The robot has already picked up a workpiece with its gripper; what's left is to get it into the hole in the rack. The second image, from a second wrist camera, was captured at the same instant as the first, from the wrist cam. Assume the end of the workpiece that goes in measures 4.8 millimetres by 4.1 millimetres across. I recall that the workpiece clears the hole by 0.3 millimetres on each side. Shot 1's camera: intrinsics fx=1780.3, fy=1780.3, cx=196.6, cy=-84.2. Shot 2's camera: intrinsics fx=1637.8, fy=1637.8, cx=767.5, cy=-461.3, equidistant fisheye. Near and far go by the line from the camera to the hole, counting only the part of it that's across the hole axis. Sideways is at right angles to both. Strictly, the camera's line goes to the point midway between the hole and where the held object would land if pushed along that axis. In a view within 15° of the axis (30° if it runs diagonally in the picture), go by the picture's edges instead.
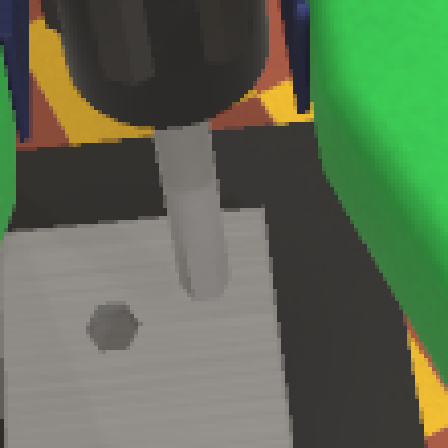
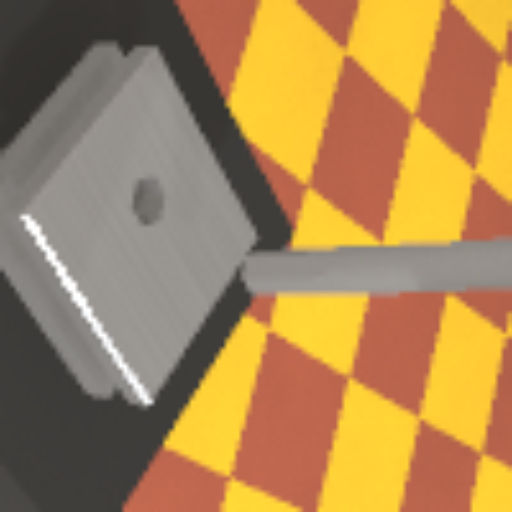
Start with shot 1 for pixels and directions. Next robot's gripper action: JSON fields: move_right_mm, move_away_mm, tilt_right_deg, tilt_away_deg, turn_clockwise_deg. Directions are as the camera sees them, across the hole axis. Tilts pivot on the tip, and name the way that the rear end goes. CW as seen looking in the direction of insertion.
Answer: {"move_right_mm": -9.4, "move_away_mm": 0.1, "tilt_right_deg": 2, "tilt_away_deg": -7, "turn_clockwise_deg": 0}
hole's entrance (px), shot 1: [112, 327]
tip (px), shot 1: [205, 282]
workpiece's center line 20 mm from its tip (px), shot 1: [187, 167]
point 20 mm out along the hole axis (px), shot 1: [97, 243]
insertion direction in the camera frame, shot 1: [0.03, 0.56, 0.83]
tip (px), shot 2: [252, 272]
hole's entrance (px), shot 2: [148, 200]
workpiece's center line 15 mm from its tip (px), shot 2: [381, 269]
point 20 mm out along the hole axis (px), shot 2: [311, 217]
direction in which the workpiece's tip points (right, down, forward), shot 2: [-0.95, 0.21, 0.21]
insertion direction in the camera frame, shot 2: [-0.95, 0.12, 0.30]
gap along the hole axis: 8.3 mm
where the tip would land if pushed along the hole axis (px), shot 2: [187, 264]
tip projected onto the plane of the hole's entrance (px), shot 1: [207, 315]

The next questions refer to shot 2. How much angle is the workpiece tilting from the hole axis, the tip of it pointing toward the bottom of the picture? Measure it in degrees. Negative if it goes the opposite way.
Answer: +7

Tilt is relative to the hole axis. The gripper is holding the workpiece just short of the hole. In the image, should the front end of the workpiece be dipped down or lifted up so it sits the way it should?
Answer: up

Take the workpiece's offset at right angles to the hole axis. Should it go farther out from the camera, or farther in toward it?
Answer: Farther in toward the camera, 7.1 mm.

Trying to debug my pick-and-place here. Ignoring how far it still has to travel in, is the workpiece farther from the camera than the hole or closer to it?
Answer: Farther
